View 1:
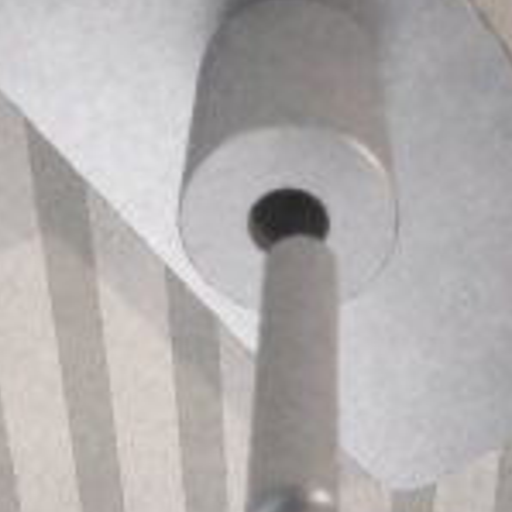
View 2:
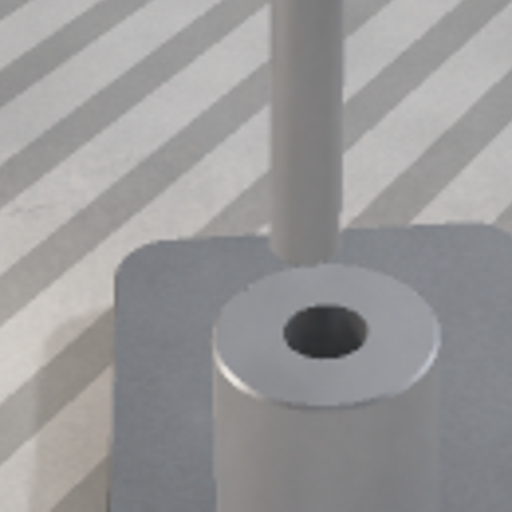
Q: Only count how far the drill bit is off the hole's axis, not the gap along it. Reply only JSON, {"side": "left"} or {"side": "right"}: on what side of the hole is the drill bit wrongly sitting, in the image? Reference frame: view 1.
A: {"side": "right"}
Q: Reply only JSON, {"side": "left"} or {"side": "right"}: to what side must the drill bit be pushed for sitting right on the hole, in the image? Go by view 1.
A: {"side": "left"}
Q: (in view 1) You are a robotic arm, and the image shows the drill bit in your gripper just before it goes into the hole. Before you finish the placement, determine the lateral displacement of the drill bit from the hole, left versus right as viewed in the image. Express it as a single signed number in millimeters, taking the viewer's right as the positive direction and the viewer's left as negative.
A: +1.1 mm
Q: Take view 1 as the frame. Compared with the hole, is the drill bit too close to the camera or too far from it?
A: Too close
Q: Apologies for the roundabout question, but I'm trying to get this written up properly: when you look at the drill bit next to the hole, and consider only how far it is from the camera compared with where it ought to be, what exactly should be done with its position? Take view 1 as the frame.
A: Move it farther from the camera
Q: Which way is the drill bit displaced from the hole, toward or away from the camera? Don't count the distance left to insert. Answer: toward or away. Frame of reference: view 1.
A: toward
